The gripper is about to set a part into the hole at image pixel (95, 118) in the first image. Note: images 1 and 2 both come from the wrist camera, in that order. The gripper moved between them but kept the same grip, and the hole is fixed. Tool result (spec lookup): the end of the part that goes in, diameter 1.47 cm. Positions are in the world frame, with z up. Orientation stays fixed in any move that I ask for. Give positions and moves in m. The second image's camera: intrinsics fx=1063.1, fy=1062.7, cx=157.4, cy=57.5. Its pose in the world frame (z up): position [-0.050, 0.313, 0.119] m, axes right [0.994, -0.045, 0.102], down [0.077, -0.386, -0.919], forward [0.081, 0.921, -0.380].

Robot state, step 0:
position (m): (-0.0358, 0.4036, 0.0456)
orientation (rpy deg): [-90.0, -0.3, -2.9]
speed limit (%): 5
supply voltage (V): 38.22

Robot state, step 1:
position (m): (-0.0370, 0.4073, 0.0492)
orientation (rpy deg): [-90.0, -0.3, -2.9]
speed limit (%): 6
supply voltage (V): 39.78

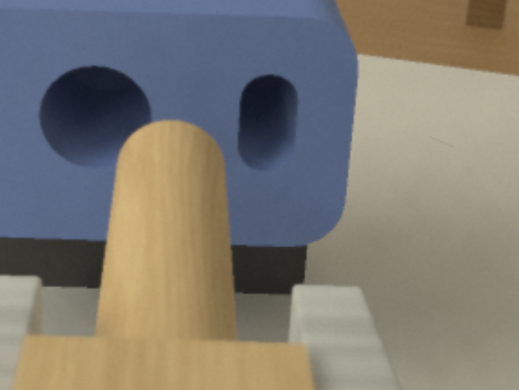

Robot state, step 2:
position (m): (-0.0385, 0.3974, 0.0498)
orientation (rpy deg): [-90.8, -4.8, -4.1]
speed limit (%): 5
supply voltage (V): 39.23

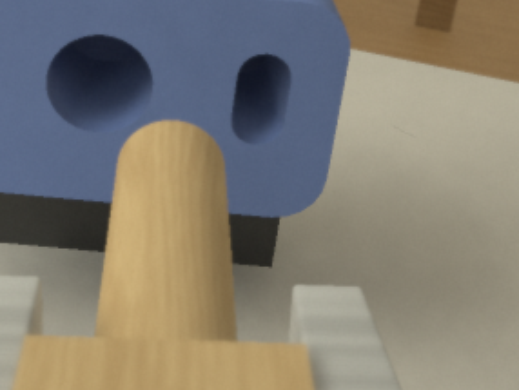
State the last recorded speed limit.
5%
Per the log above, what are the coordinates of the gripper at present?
(-0.0385, 0.3974, 0.0498)
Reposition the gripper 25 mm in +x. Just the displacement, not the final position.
(0.0250, 0.0000, 0.0000)
